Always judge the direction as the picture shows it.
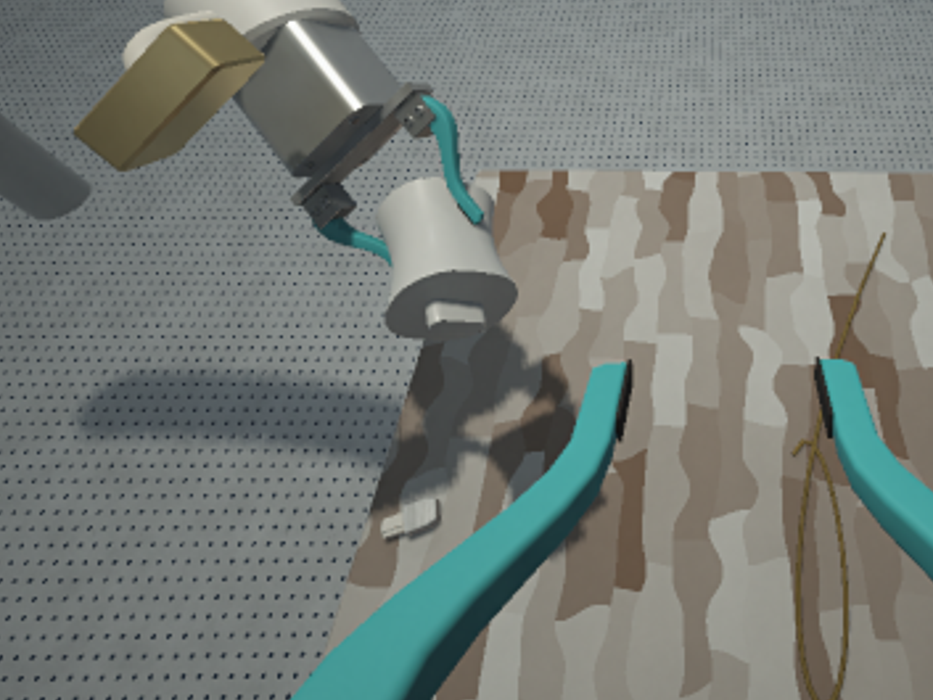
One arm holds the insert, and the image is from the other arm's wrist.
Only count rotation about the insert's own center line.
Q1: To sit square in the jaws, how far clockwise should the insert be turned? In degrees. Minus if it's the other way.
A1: 11
